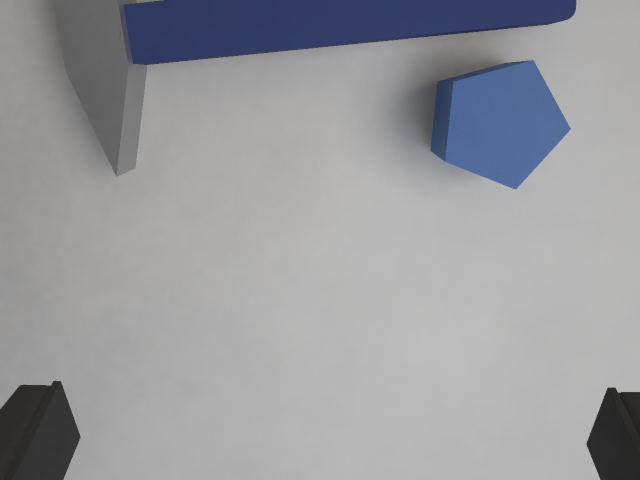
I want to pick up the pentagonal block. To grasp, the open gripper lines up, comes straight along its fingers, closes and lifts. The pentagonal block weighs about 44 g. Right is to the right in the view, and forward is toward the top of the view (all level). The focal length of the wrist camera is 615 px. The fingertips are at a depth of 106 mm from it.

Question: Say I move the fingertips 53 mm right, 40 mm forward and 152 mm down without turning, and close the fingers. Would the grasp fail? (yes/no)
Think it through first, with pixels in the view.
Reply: Open fingertips: (352, 120) and (583, 121)
Their height above the table: 15 mm
Way in: clear.
The fingers overlap it by 24 mm from their tips.
Width at the pads: 44 mm
Once gripped, the pads press on it head-on.
Weight: about 44 g
Center of mass: (491, 122)
The pads can hold that.
Answer: no

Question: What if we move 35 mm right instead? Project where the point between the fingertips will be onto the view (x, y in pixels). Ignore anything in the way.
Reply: (533, 414)

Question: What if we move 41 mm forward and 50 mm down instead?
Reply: (333, 142)

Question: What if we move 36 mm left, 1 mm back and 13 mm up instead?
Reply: (98, 458)

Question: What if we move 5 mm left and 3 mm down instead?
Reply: (304, 402)

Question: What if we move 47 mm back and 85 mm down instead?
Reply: (330, 403)
